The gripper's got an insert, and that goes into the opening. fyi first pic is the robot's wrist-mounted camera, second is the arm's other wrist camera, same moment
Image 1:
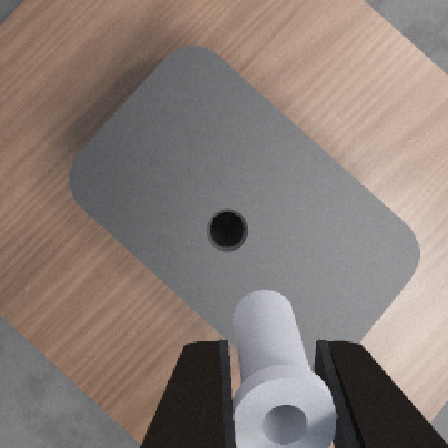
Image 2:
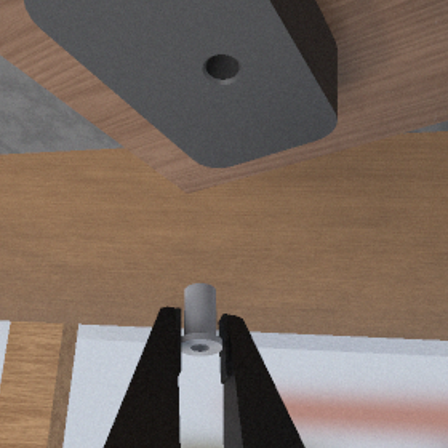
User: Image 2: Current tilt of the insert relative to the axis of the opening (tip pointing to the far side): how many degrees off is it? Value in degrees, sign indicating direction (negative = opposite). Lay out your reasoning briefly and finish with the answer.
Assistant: If it were straight, the insert would be seen about 73° from end-on
It's seen about 61° from end-on
Its rear end leans 73 - 61 = 12° to the near side, so its tip points to the far side
So: 12
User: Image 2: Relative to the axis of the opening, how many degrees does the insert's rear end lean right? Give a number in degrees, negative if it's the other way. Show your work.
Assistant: Tip at (200, 291)
10 mm back along its center line: (200, 320)
If it were straight, that would be at (198, 322)
The difference has a component of 1.9 px right
At about 3.36 px/mm, that's 1.9 / 3.36 = 0.6 mm
Its rear end leans asin(0.6 / 10) = 3° that way, so its tip points left
So: 3
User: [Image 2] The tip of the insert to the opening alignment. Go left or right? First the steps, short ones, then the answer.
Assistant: Tip at (200, 291), opening at (222, 70)
Gap along the axis ≈ 73.0 mm
Pushed straight in, it lands at (214, 85)
Its miss has a component of 6.5 px left
Scale that way ≈ 3.0 px/mm
Offset = 6.5 / 3.0 = 2.2 mm
So: Right
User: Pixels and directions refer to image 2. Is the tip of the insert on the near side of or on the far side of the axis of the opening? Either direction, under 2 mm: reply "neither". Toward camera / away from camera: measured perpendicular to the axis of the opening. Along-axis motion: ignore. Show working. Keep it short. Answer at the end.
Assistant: Image 2: tip at (200, 291), opening at (222, 70)
Image 1: tip at (263, 317), opening at (227, 230)
Let g be the gap along the axis, d the offset away from image 2's camera, and s the offset to the right in image 2
s ≈ -2.2 mm
In image 2 it looks 59.5 mm out along the axis: 0.75 g + 0.66 d + 0.01 s = 59.5
In image 1 it looks 14.0 mm out along the axis: 0.29 g - 0.96 d - 0.02 s = 14.0
Solving: g = 72.8 mm, d = 7.5 mm
So: Far side
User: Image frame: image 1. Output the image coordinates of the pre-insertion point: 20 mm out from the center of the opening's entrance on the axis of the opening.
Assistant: (232, 252)
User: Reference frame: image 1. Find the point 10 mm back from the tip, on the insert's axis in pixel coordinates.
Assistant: (273, 367)
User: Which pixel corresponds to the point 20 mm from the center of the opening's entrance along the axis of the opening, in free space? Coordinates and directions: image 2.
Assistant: (218, 124)
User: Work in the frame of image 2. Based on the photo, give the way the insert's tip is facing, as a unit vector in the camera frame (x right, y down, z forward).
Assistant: [0.00, -0.90, 0.43]
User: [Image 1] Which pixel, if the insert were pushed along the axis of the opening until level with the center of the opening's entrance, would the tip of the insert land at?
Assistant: (228, 205)
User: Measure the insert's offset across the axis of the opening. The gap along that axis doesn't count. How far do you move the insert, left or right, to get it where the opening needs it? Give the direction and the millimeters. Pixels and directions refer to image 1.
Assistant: 2.5 mm left
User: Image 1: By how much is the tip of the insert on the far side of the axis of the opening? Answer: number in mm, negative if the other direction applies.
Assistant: -7.1
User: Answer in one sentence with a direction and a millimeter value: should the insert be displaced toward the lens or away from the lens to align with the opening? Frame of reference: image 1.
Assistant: It should be displaced 7.1 mm away from the lens.
